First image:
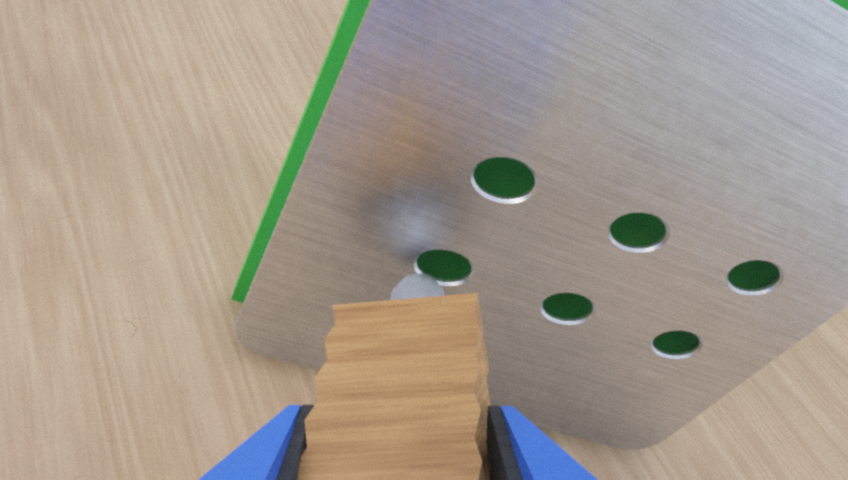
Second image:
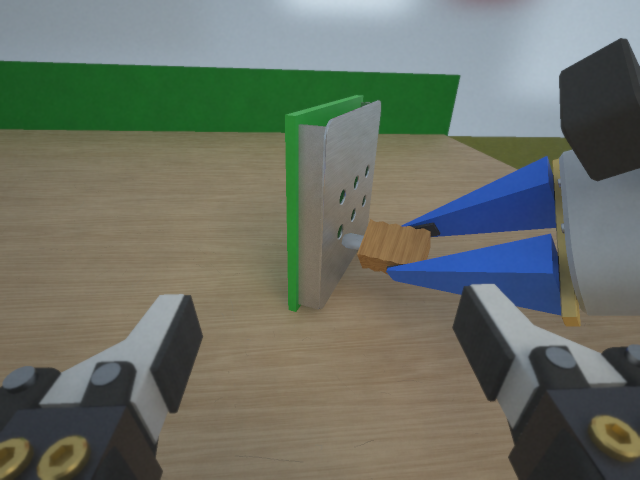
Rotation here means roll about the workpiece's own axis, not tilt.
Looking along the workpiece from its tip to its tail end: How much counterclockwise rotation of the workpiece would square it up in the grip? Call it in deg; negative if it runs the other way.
10.8
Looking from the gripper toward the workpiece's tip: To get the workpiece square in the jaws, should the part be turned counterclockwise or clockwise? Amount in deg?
10.8° clockwise
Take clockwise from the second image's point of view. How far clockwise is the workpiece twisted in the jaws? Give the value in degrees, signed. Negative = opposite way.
-10.8
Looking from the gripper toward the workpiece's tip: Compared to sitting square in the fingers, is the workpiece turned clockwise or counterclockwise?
Counterclockwise
